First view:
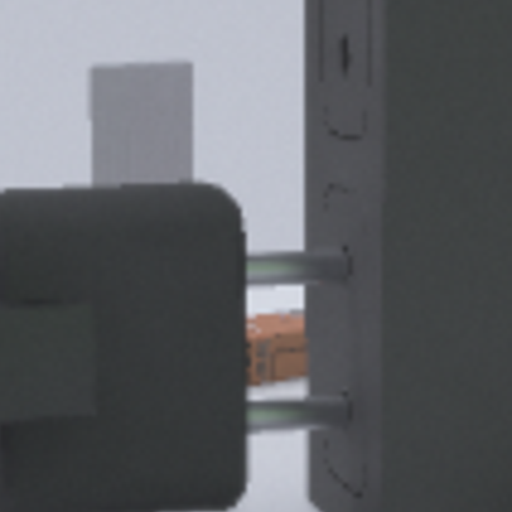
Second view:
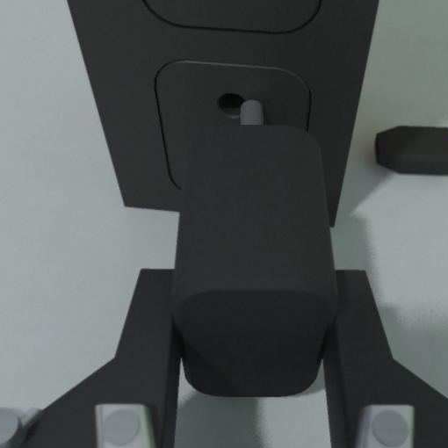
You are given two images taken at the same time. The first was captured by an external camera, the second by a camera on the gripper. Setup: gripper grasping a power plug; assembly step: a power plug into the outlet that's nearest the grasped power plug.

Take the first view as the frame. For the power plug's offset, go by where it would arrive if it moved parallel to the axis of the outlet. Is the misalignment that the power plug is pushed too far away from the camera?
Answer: No
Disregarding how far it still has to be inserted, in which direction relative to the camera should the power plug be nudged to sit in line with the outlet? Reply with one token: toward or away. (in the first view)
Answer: away
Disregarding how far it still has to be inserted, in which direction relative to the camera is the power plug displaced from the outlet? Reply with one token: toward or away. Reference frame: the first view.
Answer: toward
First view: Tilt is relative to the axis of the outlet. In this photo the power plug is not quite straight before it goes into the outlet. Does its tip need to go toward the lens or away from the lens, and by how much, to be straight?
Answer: Toward the lens, 8°
